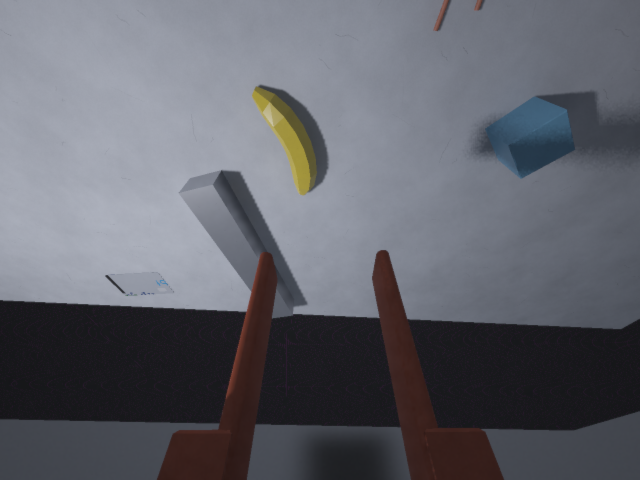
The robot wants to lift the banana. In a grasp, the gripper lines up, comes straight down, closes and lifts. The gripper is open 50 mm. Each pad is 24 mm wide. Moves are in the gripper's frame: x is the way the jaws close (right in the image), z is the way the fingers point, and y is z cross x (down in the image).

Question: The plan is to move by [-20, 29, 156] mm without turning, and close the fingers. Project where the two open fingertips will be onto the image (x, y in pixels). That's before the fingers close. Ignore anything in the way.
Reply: [279, 172] and [327, 171]

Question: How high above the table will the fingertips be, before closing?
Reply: 8 mm

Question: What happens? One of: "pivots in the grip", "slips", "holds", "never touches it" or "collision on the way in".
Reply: holds

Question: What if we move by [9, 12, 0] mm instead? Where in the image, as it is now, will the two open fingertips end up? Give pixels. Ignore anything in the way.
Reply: [294, 280] and [387, 279]

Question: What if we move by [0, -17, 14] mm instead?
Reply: [274, 222] and [373, 220]

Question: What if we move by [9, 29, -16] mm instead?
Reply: [296, 324] and [388, 323]

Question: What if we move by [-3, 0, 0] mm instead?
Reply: [268, 266] and [366, 265]

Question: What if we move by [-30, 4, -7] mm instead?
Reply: [216, 284] and [315, 283]

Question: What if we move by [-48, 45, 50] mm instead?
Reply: [231, 258] and [295, 257]

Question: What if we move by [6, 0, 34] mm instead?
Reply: [292, 224] and [374, 223]

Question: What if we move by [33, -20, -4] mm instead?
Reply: [342, 241] and [455, 239]
